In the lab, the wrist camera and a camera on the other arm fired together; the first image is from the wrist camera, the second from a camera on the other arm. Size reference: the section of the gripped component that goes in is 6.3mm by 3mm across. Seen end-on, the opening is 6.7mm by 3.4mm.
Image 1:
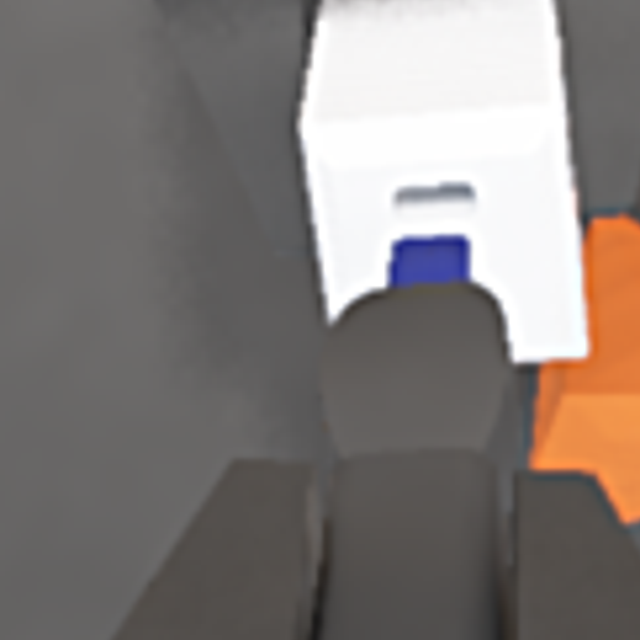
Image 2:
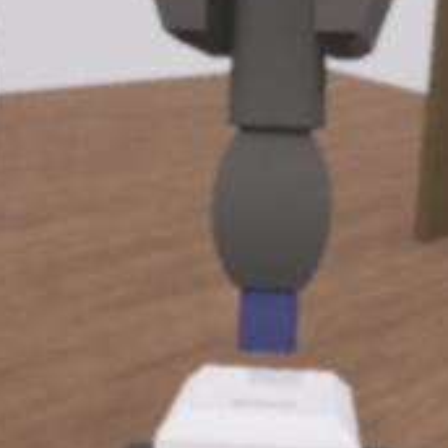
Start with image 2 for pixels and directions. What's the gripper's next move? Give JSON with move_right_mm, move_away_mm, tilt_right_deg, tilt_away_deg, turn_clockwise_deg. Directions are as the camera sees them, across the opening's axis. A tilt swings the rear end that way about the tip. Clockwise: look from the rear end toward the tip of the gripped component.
{"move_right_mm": -0.1, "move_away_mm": 0.0, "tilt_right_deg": 0, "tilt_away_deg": 0, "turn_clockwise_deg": 0}
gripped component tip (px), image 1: (431, 250)
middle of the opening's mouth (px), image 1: (434, 201)
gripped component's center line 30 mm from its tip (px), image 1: (412, 599)
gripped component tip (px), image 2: (266, 350)
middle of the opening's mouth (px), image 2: (264, 403)
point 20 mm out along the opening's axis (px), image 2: (271, 211)
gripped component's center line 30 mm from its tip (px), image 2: (278, 71)
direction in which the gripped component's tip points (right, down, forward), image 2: [-0.04, 0.99, -0.15]
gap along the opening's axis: 5.5 mm
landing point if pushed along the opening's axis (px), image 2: (264, 403)
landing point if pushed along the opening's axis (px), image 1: (433, 201)

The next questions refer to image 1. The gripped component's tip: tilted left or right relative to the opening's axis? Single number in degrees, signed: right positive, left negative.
0
